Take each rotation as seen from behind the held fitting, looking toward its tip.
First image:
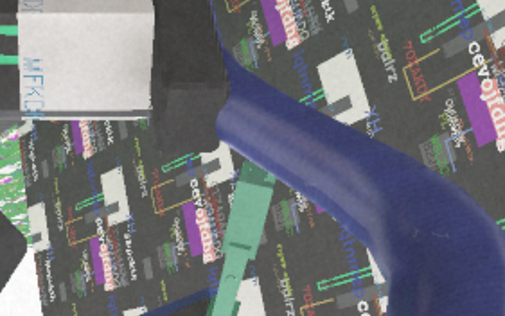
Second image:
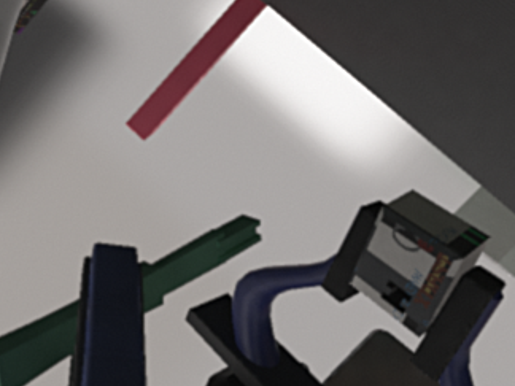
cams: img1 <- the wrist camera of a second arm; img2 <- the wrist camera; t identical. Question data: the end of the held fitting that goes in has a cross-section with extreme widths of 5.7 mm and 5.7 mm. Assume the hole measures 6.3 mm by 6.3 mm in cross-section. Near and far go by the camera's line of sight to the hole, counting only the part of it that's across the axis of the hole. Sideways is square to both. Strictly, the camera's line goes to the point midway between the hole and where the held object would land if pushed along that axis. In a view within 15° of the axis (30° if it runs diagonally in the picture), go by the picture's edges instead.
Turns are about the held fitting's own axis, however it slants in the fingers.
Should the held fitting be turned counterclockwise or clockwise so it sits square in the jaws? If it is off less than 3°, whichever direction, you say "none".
clockwise
